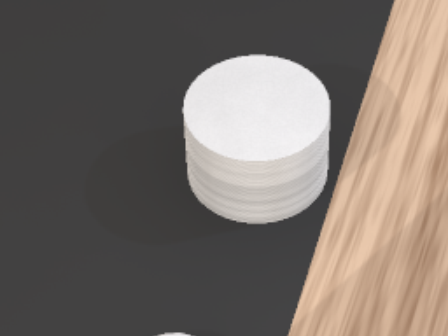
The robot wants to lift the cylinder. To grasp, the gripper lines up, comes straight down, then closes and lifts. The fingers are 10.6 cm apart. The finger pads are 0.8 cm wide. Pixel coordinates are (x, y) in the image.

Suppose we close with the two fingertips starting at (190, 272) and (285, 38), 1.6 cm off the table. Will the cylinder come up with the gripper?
Yes
